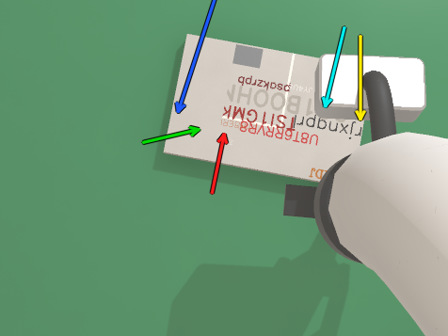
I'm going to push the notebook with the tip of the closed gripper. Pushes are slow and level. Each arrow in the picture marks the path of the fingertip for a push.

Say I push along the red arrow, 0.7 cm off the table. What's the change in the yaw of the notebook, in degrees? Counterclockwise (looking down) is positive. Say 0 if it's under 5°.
-12
